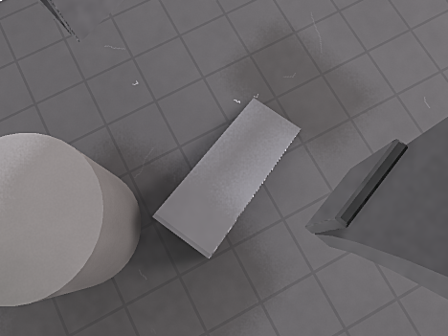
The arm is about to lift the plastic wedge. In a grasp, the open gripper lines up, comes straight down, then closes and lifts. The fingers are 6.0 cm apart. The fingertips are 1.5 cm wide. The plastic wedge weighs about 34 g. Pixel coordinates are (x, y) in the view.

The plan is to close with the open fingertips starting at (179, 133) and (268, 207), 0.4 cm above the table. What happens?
It's held firmly, and lifts cleanly.
